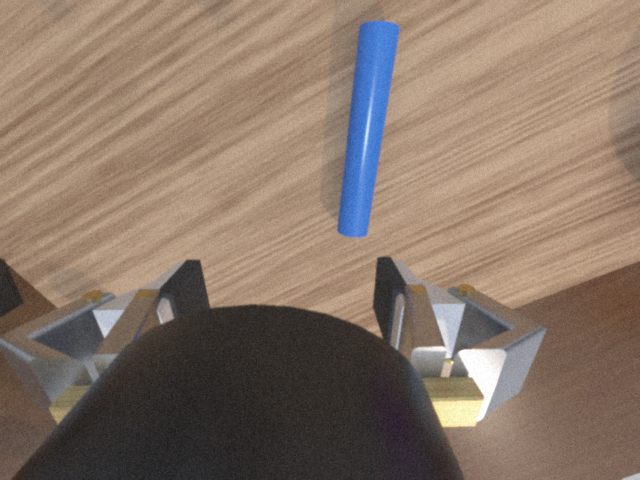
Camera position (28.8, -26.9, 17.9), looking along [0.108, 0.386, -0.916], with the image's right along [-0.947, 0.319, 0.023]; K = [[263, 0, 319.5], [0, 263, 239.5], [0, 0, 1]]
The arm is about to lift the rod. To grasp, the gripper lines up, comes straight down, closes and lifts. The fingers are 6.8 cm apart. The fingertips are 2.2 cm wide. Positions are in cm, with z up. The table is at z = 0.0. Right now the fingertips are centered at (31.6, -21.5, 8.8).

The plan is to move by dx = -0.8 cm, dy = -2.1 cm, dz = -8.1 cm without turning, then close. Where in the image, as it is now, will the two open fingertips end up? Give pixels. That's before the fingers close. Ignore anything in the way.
(248, 186) and (352, 185)

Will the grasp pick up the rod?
No
